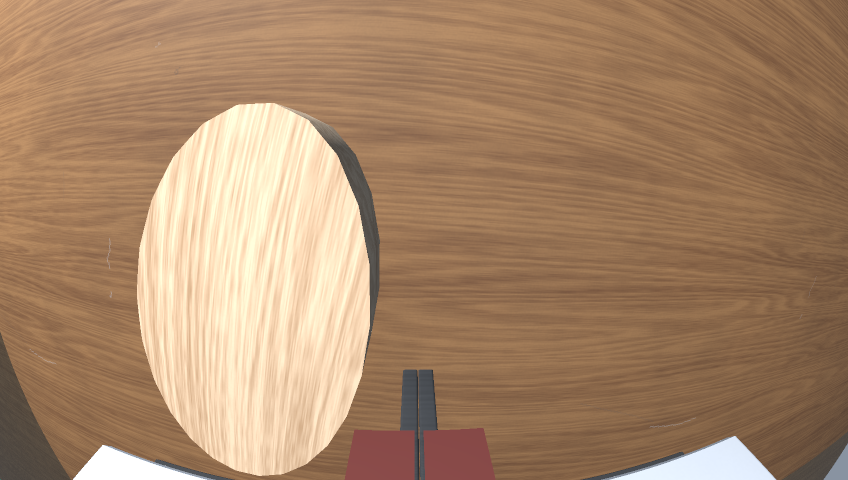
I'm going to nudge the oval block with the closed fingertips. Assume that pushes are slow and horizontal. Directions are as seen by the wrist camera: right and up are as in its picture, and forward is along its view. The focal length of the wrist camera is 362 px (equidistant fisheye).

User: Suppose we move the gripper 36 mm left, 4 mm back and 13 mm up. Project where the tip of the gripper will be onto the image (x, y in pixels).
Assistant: (304, 343)

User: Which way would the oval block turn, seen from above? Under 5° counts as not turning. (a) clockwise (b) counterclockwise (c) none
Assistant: c
